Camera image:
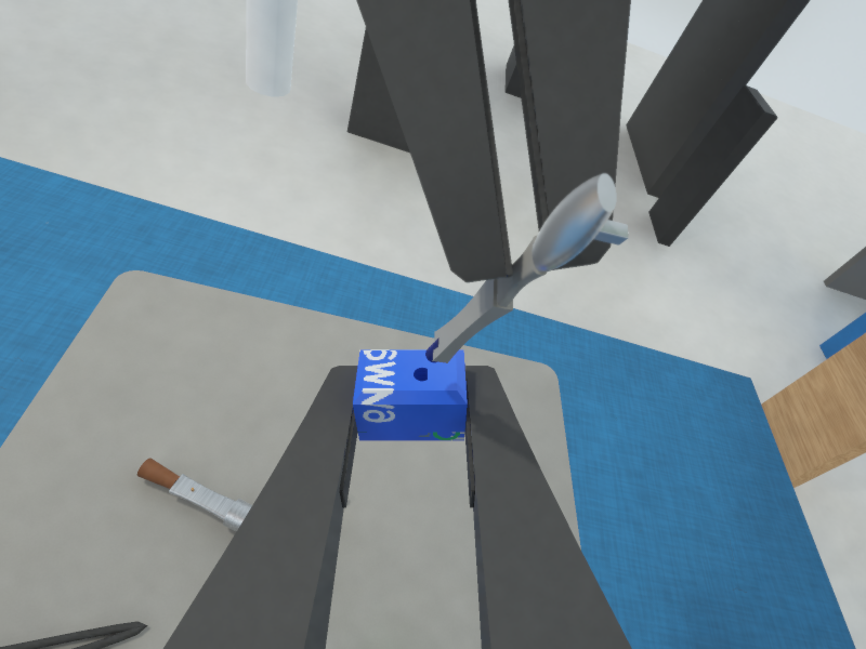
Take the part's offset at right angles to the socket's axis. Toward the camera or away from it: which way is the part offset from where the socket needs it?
Toward
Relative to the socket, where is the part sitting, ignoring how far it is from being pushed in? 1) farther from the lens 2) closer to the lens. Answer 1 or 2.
2
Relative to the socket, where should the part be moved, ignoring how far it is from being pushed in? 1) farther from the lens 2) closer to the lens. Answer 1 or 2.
1
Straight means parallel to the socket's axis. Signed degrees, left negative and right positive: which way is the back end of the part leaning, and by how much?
+17°
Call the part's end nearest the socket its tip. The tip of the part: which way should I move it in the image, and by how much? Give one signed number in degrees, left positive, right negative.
-17°
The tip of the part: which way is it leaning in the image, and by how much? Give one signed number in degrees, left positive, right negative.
17°
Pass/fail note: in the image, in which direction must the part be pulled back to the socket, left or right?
Left
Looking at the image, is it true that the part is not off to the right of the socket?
No
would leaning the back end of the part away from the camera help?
yes
